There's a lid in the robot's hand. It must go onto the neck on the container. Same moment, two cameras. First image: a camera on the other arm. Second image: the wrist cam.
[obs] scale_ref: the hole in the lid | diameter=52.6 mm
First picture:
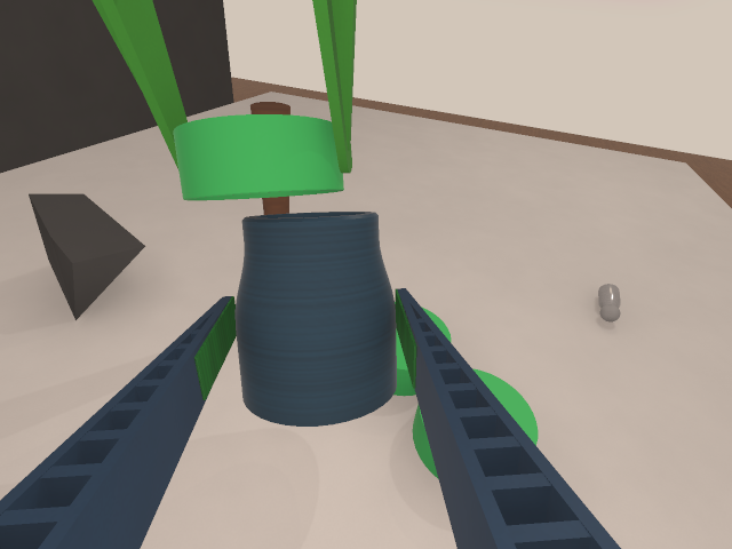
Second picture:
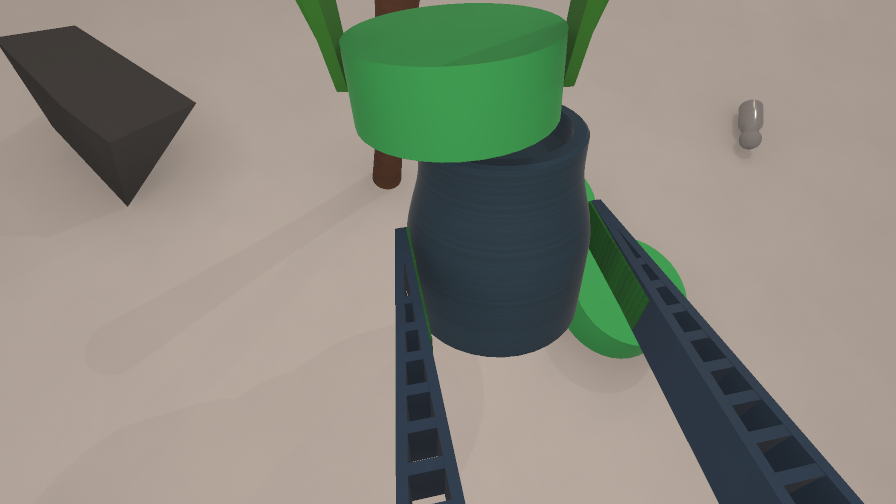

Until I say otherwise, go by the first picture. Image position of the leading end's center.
[267, 195]
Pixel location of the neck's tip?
[311, 214]
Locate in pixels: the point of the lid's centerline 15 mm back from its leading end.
[262, 152]
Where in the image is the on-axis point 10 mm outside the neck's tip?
[309, 187]
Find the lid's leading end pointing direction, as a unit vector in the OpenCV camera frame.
[0.07, 0.98, 0.18]
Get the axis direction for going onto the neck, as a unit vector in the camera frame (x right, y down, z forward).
[0.03, 0.98, 0.20]
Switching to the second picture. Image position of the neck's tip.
[502, 124]
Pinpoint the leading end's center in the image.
[456, 114]
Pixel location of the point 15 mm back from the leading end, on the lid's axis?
[454, 57]
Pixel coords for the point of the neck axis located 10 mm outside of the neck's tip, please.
[503, 91]
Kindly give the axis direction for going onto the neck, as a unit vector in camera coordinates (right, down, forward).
[0.03, 0.77, 0.64]
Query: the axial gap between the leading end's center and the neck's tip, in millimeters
7.6 mm
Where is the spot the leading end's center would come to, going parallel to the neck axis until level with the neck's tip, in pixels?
[457, 139]
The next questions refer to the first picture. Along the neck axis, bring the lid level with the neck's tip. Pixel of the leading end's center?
[268, 216]
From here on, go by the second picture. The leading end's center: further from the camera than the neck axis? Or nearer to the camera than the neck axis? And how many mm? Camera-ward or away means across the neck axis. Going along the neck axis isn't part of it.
Nearer, 9.7 mm
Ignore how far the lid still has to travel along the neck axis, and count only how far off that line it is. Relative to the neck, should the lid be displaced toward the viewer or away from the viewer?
Away from the viewer
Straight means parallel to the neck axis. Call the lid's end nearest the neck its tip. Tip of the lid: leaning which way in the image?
Right
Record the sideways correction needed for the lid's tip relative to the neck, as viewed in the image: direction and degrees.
Left, 2°
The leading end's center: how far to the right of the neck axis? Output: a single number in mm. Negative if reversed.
-12.8
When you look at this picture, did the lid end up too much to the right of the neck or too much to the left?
left
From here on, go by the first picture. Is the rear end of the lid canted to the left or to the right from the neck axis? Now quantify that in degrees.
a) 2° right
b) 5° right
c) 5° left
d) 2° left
d
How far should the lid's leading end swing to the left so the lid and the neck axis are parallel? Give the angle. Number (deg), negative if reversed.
2
